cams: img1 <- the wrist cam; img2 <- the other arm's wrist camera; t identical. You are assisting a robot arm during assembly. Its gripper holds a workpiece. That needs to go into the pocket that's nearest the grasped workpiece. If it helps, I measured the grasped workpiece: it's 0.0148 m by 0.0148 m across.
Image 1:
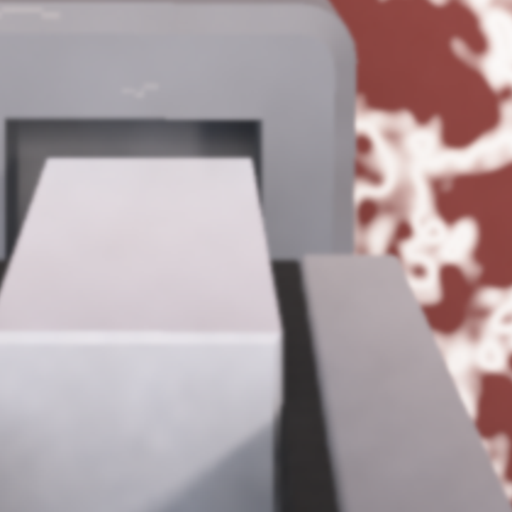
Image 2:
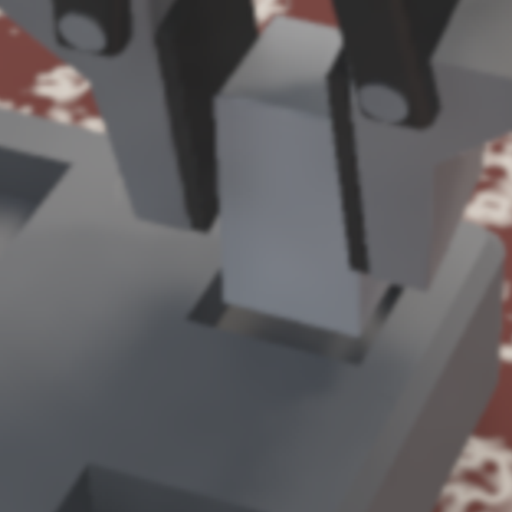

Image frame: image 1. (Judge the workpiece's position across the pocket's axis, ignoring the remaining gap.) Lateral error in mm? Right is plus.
1.3 mm
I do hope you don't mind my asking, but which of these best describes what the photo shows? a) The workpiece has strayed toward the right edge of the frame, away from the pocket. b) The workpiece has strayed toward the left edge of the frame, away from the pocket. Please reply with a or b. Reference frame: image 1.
a
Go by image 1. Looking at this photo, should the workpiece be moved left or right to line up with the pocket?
It should be moved left.
